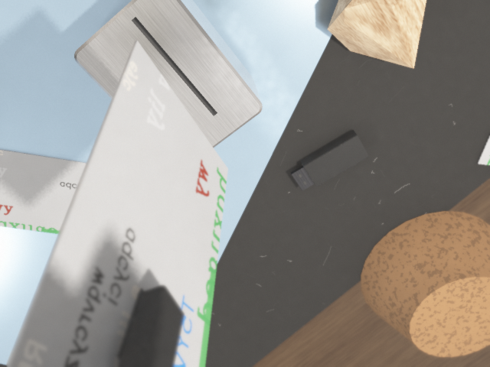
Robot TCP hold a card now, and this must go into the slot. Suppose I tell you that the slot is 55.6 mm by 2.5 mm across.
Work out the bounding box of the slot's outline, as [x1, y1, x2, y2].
[131, 16, 217, 116]

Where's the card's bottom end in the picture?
[187, 112]

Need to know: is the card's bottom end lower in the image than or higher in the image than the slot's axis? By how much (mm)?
higher, 5.3 mm

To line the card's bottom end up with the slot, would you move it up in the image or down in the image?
down

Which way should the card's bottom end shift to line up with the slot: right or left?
left

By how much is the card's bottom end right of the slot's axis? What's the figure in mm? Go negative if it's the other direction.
+7.5

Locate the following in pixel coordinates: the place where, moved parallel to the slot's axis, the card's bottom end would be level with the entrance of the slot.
[192, 57]

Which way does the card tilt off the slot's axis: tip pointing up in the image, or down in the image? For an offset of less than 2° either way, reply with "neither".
up

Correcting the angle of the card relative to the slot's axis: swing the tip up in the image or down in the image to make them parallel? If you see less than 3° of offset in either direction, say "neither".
down

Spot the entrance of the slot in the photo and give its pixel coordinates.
[176, 69]

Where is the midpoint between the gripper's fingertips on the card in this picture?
[142, 307]

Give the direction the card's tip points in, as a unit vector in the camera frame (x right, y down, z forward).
[0.06, -0.75, 0.65]

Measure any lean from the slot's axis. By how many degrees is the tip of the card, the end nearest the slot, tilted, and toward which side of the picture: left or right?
8° to the right

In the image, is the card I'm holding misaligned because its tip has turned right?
Yes

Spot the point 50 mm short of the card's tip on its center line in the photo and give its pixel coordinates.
[156, 251]

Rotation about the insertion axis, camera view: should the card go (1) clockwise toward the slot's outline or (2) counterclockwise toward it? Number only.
2

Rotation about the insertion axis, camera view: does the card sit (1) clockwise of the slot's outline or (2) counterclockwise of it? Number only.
1
